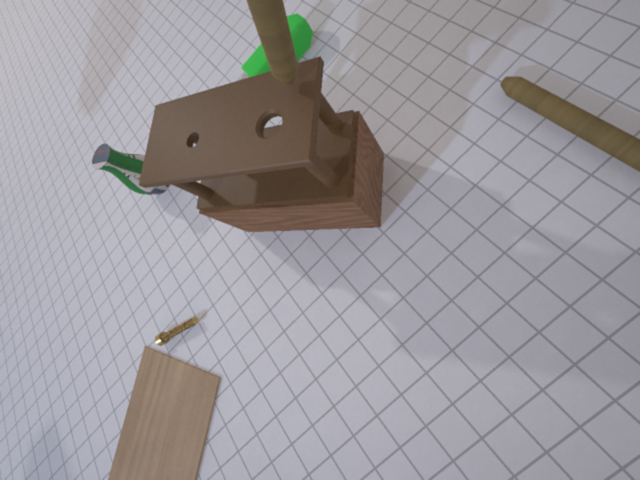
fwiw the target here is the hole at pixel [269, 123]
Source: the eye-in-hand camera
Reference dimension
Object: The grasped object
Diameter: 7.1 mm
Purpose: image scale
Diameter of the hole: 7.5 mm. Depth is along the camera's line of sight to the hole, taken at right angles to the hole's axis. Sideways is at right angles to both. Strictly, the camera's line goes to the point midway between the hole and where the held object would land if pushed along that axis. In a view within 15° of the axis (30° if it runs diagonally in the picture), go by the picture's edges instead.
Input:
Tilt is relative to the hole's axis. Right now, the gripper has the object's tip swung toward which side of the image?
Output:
Left

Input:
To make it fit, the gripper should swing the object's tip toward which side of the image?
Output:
Right

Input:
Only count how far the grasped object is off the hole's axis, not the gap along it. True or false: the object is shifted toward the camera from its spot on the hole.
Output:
False

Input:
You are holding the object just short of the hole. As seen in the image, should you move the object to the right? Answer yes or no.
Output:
No
